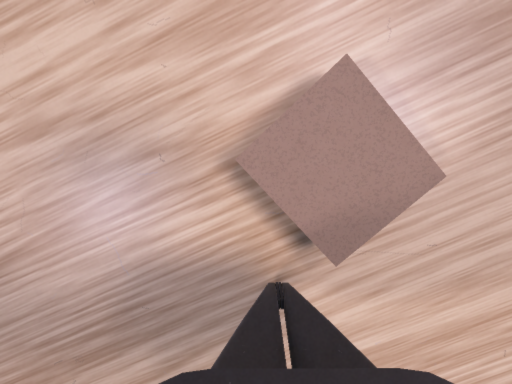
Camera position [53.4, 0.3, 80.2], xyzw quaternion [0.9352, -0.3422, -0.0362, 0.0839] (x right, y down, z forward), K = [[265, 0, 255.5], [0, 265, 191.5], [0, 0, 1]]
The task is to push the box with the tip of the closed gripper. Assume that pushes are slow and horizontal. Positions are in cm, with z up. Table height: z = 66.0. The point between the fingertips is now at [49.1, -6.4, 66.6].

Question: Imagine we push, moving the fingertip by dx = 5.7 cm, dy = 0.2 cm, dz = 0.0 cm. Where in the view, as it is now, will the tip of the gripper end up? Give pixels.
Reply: [359, 220]

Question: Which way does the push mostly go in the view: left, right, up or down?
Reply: right

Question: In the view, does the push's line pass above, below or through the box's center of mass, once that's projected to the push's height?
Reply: Below it

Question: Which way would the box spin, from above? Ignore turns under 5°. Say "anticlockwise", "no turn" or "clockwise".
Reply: anticlockwise

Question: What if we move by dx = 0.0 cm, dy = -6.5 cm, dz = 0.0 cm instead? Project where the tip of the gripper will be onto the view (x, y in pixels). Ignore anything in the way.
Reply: [348, 364]

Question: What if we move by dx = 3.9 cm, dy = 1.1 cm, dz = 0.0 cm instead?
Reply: [320, 228]
